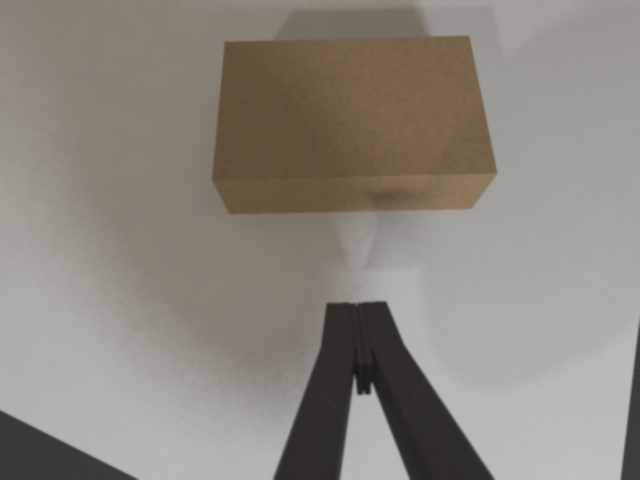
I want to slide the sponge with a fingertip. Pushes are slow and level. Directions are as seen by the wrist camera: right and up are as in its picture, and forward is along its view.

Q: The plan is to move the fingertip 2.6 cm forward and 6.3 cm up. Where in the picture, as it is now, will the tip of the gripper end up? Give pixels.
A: [350, 134]

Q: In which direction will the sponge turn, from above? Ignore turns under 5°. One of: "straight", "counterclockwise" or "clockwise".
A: straight

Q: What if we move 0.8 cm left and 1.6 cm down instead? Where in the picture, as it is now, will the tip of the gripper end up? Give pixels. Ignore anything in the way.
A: [330, 368]

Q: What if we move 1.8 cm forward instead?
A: [351, 307]
